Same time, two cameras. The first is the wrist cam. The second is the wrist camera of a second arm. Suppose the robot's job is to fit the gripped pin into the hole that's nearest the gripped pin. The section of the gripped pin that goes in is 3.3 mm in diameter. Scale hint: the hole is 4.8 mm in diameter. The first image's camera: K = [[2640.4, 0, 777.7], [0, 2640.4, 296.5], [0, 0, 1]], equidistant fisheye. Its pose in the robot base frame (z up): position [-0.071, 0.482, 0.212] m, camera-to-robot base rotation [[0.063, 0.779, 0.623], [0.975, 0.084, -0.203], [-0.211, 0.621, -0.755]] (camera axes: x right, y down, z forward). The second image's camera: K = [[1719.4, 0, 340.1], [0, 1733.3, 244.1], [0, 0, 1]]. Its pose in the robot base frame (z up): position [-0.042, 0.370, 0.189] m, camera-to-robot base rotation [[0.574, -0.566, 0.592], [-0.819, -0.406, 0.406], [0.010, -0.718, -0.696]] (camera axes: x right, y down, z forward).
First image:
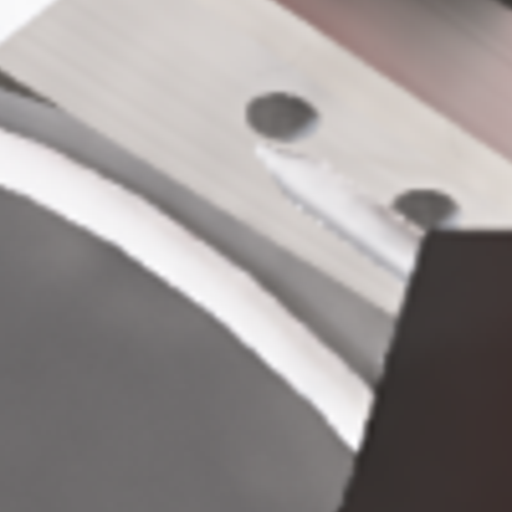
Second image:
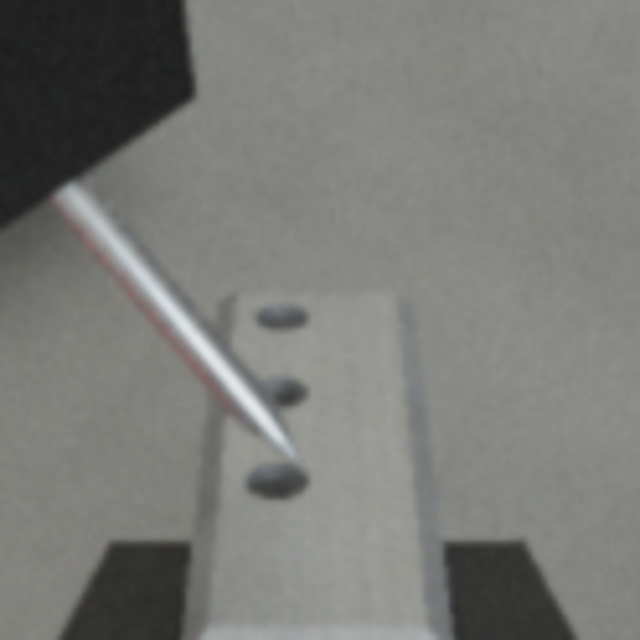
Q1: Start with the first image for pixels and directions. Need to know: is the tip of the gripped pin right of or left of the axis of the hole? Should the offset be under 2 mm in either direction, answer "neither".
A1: neither

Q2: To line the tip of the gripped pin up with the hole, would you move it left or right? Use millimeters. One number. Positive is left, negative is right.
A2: -1.1

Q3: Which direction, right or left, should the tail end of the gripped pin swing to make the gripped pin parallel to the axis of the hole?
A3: Left

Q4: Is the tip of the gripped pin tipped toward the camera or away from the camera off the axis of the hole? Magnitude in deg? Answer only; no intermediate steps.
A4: 27 degrees away

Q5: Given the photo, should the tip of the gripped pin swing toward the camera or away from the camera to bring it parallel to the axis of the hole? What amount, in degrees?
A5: 27 degrees toward

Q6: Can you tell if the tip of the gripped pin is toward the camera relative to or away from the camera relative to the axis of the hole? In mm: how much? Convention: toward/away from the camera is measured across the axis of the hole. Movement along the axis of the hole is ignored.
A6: 1.2 mm away

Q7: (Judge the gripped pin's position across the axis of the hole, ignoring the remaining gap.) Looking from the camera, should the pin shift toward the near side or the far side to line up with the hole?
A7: Near side
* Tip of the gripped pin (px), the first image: (259, 148)
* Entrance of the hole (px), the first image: (282, 117)
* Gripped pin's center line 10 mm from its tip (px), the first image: (355, 217)
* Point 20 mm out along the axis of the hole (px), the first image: (241, 379)
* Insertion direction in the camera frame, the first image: [0.01, -0.80, 0.60]
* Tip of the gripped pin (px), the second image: (299, 463)
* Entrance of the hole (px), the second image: (277, 481)
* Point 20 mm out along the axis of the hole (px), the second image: (273, 234)
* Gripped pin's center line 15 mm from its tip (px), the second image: (166, 305)
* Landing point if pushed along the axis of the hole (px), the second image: (299, 482)
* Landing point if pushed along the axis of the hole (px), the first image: (262, 127)
